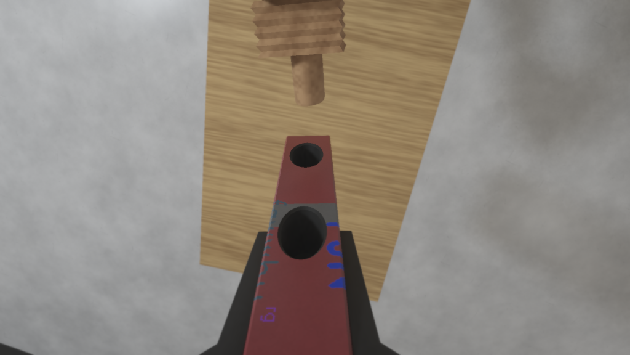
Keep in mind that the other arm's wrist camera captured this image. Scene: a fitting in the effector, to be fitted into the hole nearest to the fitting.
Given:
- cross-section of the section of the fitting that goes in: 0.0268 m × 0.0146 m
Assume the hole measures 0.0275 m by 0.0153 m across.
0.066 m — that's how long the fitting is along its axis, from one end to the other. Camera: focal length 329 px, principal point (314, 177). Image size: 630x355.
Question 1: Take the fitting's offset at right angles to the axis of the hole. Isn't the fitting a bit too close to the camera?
No
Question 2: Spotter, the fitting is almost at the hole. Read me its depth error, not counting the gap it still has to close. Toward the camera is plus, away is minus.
-9 mm
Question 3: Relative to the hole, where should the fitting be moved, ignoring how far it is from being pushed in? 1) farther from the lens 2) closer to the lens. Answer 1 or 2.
2
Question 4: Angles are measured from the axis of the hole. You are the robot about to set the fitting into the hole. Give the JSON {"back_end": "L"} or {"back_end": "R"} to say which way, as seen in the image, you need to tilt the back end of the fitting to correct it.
{"back_end": "R"}
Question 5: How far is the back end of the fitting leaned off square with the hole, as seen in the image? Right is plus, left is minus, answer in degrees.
-3.3°
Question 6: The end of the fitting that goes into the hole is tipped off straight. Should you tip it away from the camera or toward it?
away
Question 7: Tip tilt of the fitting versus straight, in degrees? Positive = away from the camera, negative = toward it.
-4.1°
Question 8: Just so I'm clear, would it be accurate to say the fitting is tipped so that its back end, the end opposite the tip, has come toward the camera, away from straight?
No
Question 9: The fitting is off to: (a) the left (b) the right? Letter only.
b
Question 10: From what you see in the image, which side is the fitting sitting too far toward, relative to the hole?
The right
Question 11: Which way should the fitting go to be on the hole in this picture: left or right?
left
